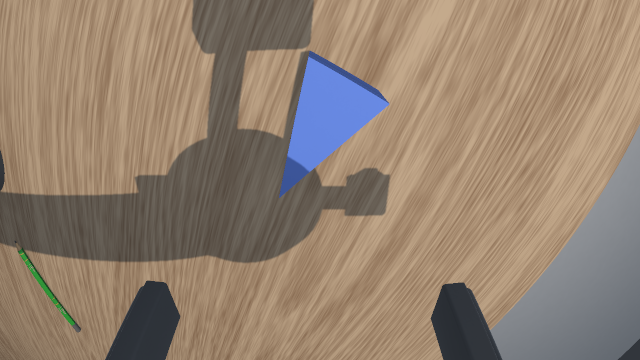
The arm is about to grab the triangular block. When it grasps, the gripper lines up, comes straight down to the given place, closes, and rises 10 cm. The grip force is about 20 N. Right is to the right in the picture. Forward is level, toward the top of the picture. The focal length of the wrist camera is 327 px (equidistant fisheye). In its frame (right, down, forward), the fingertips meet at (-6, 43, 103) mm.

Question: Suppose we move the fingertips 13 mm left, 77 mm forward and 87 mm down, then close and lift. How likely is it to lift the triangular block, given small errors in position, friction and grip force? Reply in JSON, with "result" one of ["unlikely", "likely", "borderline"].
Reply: {"result": "unlikely"}

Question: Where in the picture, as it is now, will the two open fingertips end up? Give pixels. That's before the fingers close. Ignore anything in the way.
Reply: (186, 46) and (374, 40)

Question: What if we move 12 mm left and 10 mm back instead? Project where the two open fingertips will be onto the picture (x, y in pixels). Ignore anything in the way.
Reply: (154, 314) and (397, 322)

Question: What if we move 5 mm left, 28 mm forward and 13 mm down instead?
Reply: (152, 215) and (428, 217)
